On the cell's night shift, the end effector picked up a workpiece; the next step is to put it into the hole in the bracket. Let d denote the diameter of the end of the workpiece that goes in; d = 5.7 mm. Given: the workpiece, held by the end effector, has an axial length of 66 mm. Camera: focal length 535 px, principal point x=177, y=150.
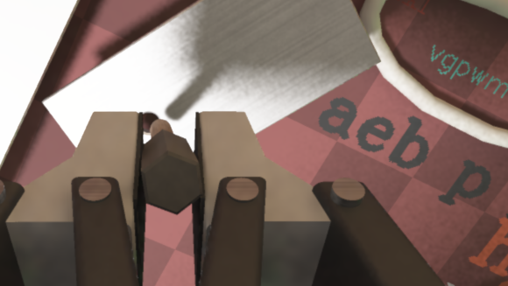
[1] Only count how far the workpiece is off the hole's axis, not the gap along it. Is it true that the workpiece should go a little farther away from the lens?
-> Yes

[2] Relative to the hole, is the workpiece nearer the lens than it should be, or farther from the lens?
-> Nearer

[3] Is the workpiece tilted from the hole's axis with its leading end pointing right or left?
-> Left

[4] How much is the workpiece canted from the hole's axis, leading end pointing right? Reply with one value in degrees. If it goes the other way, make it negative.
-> -2

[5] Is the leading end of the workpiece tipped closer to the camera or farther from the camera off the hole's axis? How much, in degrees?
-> 12 degrees farther
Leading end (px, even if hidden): x=161, y=129
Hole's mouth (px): x=149, y=123
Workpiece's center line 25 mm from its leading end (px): x=163, y=143
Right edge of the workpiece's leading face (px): x=169, y=130
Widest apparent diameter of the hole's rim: 22 px
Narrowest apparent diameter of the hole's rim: 21 px
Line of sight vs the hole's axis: 18 degrees
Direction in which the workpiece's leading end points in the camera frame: [-0.06, -0.16, 0.99]
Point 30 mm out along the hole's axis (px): x=143, y=164

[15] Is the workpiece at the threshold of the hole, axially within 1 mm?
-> No
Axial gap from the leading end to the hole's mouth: 5.9 mm
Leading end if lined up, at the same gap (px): x=148, y=130
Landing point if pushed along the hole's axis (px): x=161, y=122
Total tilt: 12 degrees
